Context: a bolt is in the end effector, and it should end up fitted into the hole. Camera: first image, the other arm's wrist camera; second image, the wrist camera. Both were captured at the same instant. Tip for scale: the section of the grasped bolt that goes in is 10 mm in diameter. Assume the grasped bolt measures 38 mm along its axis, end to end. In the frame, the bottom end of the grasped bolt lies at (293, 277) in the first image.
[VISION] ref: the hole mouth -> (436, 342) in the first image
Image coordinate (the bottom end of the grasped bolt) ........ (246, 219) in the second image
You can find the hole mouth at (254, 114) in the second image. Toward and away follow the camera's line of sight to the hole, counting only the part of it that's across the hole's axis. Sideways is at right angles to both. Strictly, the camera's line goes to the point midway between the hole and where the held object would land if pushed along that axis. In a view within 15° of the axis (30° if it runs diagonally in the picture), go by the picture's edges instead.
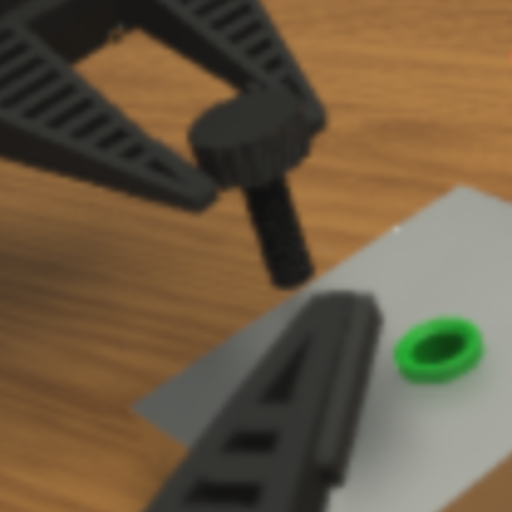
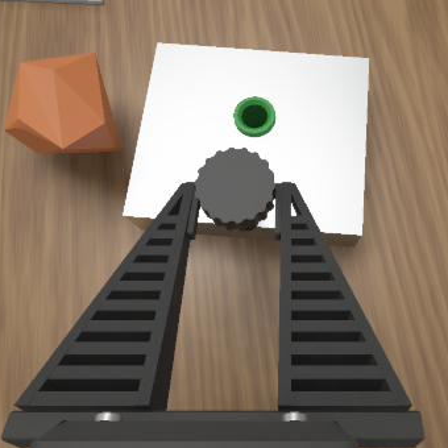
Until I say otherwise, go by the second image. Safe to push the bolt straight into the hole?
Not yet. Shift the bolt 11.5 mm right and 43.1 mm farther from the camera. Then guide it straight in.

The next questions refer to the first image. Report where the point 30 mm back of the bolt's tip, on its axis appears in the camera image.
(254, 153)

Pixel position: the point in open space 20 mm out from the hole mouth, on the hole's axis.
(412, 255)

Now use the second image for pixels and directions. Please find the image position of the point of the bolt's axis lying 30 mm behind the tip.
(237, 193)

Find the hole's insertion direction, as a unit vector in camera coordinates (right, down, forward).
[0.00, 0.29, 0.96]

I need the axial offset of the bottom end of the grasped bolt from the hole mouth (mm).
1.2 mm

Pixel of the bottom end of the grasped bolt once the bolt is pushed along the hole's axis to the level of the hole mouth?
(247, 219)

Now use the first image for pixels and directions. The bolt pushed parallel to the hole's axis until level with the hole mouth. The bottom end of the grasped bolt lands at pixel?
(294, 282)

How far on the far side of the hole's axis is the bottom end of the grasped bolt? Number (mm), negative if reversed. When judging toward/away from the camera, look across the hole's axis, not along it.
37.7
